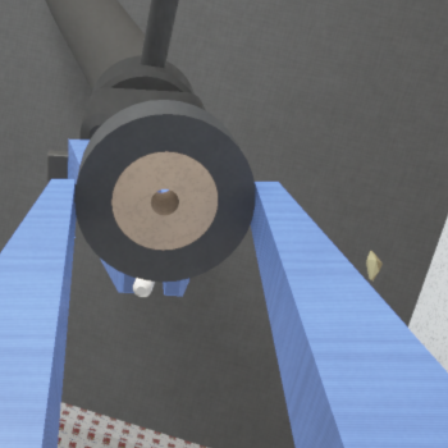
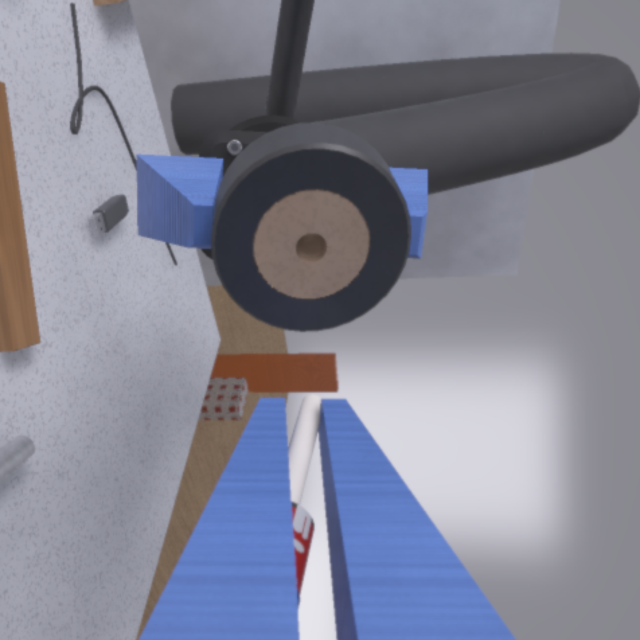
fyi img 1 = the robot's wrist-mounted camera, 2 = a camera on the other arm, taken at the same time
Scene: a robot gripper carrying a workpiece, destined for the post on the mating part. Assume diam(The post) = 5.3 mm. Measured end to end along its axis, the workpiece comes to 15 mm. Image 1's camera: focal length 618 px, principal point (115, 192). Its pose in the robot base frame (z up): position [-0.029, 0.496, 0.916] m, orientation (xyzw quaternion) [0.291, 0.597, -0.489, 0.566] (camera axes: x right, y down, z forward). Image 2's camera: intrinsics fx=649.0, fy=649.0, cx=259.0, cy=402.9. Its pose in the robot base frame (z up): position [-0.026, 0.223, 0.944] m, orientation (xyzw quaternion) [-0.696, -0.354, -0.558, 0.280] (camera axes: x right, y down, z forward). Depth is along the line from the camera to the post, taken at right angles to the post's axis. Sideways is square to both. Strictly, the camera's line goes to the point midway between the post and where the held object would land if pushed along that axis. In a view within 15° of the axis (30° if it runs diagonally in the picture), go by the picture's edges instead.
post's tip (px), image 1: (141, 290)
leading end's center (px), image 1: (161, 180)
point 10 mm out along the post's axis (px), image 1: (133, 309)
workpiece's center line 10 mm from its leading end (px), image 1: (163, 194)
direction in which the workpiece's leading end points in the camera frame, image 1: [0.01, -0.36, 0.93]
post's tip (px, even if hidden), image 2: (314, 400)
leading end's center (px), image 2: (311, 247)
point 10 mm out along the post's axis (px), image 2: (320, 376)
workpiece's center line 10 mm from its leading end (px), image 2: (307, 228)
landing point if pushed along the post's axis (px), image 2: (307, 257)
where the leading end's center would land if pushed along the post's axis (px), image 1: (164, 174)

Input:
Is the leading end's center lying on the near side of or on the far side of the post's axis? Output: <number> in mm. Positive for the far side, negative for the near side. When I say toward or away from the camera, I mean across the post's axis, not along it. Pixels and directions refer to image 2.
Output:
-34.0

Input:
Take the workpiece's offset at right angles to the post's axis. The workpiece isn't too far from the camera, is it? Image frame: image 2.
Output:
No, it isn't.

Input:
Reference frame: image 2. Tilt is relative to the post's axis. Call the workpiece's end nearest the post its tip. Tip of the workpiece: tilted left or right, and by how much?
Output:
Right by 13.7°

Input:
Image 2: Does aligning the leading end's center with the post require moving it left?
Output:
no
